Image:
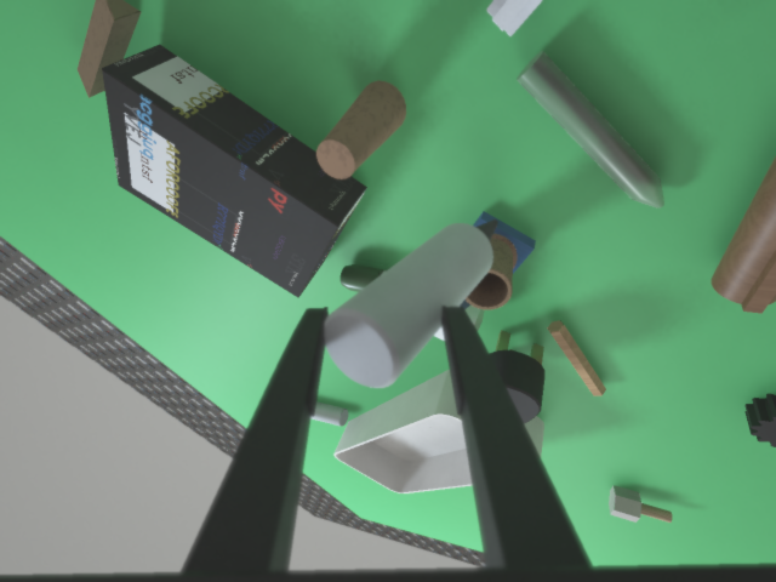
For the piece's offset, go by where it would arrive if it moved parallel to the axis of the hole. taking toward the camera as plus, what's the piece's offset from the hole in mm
+38.7 mm
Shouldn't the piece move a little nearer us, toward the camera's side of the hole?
No
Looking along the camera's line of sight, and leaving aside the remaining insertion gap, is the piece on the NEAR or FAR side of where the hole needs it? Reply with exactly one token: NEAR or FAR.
NEAR
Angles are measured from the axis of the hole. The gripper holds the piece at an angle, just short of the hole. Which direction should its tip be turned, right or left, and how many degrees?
Left, 17 degrees
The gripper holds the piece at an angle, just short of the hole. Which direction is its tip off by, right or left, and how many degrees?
Right, 17 degrees
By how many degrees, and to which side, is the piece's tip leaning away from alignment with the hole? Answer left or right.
17 degrees, right
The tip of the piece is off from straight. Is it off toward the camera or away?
away
